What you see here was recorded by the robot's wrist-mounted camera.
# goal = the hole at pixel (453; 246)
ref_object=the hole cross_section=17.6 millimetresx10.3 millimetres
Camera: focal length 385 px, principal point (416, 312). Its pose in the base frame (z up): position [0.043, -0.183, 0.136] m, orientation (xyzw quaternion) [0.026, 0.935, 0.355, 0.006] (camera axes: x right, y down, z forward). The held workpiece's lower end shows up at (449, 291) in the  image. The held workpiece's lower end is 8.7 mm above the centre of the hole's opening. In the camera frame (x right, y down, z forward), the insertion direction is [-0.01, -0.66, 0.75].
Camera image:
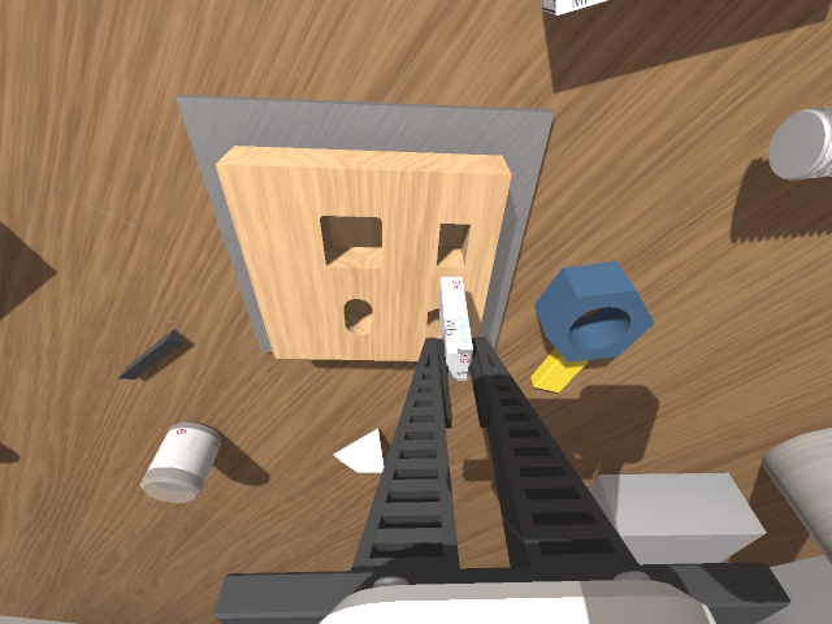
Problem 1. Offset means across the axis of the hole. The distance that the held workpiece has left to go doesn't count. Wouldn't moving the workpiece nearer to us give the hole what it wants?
Yes
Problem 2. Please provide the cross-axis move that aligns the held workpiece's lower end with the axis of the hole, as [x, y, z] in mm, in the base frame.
[-1.7, -13.0, 0.0]
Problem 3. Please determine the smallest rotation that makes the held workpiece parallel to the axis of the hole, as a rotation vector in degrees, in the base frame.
[3, 0, 0]
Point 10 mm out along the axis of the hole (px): (455, 262)
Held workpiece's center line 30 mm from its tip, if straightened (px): (457, 353)
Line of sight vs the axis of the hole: 32 degrees
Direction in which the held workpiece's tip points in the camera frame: [-0.01, -0.71, 0.71]
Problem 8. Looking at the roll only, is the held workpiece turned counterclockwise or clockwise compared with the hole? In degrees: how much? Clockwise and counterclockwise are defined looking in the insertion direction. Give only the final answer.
Counterclockwise, 2 degrees
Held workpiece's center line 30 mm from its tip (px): (457, 357)
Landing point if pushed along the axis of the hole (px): (448, 276)
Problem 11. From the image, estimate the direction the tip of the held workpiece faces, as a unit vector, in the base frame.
[0.00, -0.06, -1.00]
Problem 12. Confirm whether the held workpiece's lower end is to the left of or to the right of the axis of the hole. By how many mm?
Left, 3 mm
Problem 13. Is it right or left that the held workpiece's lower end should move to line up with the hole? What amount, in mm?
Right, 3 mm
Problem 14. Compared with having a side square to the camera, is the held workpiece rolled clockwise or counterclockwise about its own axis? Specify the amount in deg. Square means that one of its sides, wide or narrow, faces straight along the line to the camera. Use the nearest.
Clockwise, 8 degrees
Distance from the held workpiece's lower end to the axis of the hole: 13 mm
